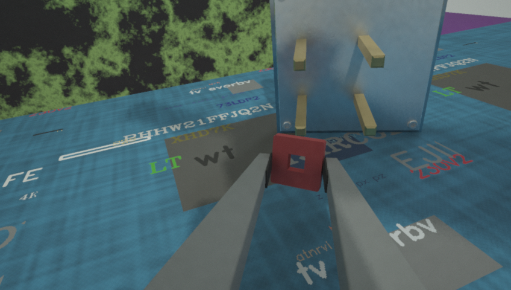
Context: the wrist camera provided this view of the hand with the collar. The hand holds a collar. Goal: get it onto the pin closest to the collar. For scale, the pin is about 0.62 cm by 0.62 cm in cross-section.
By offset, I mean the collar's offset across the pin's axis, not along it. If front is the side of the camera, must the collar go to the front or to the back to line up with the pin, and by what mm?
To the back, 2.9 mm.

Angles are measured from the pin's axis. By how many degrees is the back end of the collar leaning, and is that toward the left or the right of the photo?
14°, toward the left.

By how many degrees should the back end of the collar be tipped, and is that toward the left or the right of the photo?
14°, toward the right.

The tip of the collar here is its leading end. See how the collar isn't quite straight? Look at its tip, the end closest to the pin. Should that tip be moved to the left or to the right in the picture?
Left

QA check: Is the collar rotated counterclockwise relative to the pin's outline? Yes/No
No

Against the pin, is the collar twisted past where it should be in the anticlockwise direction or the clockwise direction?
clockwise

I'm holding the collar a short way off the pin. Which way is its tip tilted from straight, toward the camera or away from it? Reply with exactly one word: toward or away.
away

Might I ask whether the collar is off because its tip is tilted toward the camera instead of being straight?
No

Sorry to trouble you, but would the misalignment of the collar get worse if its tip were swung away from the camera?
Yes
